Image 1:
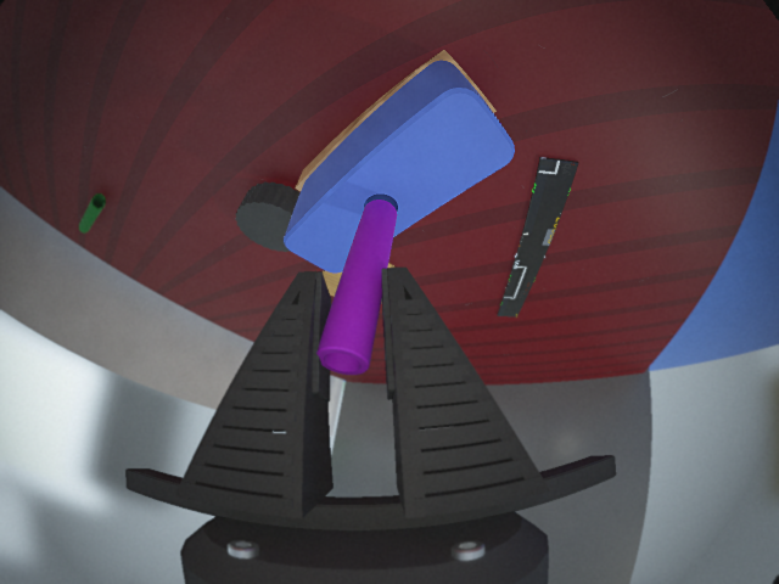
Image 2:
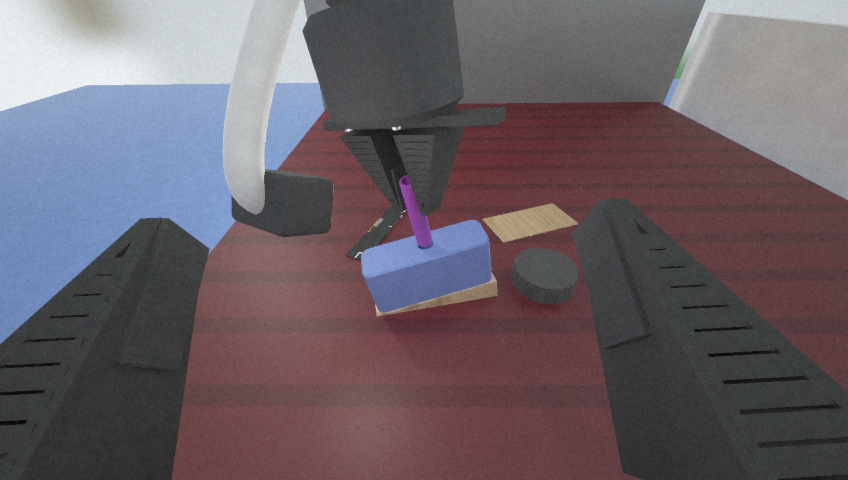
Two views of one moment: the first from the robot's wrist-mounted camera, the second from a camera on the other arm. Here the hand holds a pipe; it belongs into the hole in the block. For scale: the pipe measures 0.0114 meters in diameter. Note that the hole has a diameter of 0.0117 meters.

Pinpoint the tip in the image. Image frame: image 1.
(380, 214)
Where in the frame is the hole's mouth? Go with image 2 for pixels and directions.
(425, 244)
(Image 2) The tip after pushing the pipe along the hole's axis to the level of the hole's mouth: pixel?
(425, 244)
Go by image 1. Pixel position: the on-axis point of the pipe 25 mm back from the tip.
(367, 263)
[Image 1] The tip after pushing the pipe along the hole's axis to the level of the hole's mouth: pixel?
(380, 207)
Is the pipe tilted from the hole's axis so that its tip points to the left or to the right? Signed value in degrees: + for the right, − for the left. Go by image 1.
6
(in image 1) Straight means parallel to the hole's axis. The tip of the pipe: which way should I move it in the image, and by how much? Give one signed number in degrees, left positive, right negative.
6°
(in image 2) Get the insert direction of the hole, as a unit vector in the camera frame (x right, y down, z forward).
[0.18, 0.76, 0.63]
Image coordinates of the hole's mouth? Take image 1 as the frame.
(380, 207)
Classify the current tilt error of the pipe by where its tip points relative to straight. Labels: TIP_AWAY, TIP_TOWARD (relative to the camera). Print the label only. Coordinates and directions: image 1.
TIP_AWAY
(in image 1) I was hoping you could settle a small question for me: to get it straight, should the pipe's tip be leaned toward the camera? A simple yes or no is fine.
Yes
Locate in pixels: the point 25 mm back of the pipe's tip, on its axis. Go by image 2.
(418, 216)
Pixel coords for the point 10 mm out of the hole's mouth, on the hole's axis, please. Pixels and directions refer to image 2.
(422, 233)
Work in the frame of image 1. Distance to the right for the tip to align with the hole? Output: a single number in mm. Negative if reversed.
0.1
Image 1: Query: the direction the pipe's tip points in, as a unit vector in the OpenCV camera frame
[0.13, -0.74, 0.66]
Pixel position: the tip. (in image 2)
(424, 240)
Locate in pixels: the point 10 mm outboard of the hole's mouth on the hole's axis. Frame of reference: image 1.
(379, 227)
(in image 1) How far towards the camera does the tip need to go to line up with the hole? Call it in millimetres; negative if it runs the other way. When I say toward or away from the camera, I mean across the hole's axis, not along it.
0.1
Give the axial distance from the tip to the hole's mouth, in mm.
3.5
